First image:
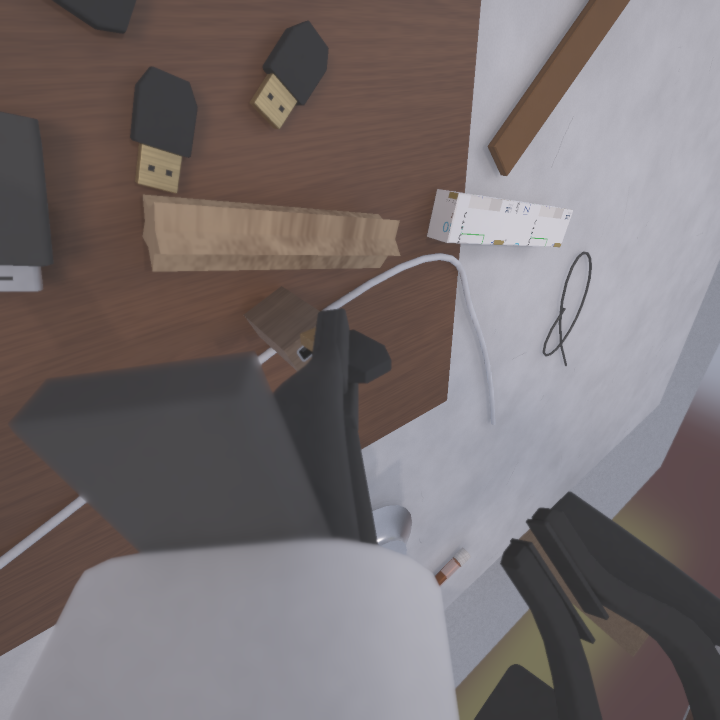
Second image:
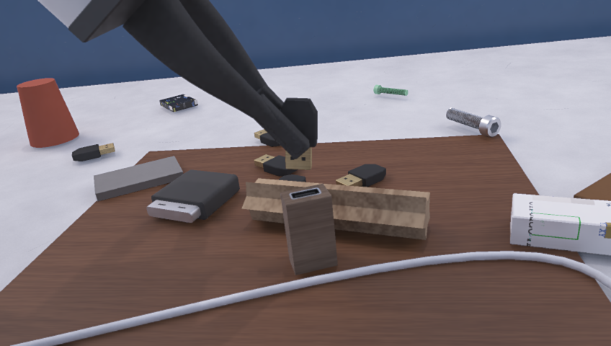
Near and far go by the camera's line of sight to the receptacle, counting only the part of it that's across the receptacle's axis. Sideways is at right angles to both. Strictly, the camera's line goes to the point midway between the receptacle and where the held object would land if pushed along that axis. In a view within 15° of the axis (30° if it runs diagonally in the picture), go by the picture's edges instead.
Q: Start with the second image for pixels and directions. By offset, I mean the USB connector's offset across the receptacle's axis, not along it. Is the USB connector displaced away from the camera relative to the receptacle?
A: Yes
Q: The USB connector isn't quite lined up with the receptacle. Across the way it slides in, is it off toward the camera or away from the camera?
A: away
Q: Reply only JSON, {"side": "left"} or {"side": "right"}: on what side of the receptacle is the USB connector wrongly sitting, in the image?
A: {"side": "left"}
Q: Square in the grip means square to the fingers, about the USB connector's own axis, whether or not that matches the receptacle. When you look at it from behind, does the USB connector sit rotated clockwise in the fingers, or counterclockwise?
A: clockwise
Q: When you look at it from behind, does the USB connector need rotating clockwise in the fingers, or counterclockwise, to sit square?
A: counterclockwise
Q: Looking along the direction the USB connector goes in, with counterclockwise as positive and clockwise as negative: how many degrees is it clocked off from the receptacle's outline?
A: -22°
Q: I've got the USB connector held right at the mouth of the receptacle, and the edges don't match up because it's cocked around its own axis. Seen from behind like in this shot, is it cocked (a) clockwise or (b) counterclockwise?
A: a
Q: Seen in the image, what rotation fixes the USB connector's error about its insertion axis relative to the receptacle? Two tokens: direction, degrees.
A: anticlockwise 22
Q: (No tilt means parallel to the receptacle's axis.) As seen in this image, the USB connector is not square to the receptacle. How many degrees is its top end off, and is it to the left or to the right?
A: 5 degrees, to the right
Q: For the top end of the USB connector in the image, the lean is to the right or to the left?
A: right
